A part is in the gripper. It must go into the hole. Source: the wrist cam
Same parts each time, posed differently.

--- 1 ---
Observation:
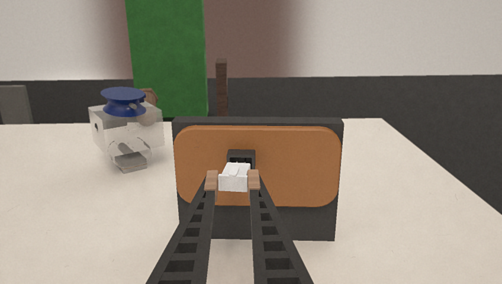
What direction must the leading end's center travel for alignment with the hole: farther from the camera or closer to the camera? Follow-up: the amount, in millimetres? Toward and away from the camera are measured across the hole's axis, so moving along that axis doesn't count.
3.8 mm farther
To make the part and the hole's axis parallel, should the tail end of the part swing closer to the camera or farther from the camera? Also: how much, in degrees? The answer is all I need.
1 degree farther
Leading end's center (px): [238, 169]
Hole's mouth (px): [240, 163]

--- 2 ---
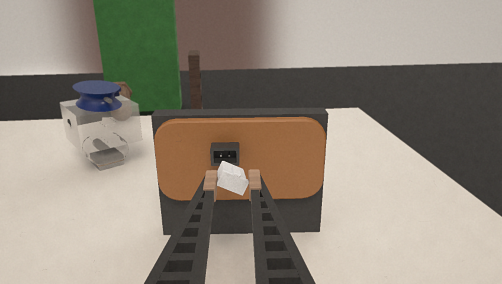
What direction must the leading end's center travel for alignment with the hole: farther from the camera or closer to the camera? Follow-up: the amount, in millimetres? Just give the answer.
1.7 mm closer
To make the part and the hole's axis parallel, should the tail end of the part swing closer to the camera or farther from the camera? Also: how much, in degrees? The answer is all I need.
7 degrees farther
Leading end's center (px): [230, 170]
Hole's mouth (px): [224, 157]

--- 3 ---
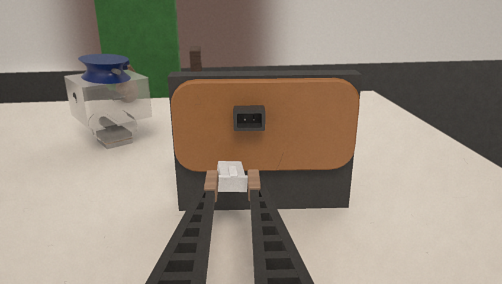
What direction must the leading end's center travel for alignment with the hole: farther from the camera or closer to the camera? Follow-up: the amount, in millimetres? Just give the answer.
23.2 mm closer
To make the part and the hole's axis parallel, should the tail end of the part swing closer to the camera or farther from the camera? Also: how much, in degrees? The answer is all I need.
2 degrees closer
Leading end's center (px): [229, 167]
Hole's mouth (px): [249, 120]

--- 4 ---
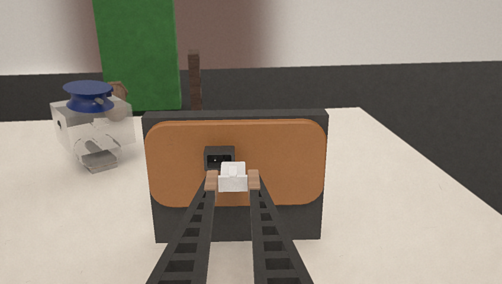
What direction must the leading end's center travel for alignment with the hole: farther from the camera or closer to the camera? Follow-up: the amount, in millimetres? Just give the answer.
2.6 mm closer
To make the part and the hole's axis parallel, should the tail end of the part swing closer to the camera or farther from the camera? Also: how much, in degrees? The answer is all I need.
0 degrees
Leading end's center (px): [233, 167]
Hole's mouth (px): [219, 161]

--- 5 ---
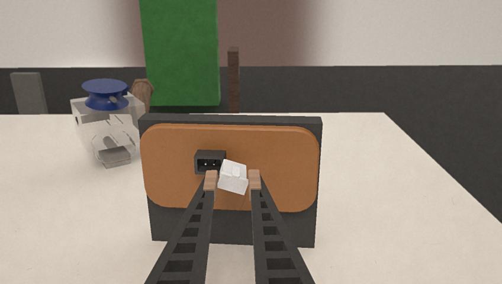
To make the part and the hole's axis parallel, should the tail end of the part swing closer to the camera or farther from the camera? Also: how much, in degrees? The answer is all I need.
2 degrees farther
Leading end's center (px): [233, 167]
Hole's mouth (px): [209, 165]

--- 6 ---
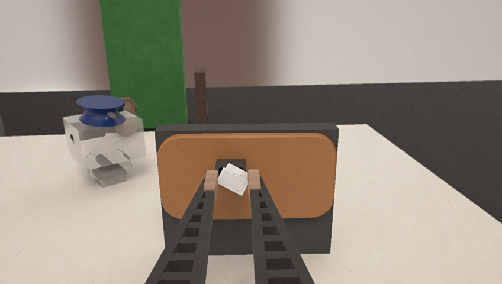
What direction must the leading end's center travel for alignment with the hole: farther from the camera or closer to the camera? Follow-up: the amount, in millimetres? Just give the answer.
0.7 mm farther
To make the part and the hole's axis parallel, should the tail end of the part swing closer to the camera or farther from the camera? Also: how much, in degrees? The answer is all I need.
12 degrees farther
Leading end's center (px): [236, 174]
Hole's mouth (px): [230, 174]

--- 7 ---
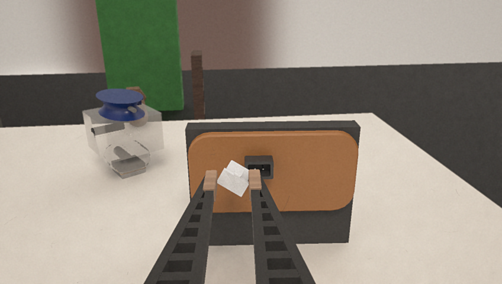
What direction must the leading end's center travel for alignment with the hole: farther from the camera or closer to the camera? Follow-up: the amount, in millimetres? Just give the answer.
5.4 mm farther
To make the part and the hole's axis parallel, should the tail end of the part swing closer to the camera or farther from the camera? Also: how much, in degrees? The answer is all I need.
8 degrees farther
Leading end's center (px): [238, 171]
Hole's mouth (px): [259, 170]
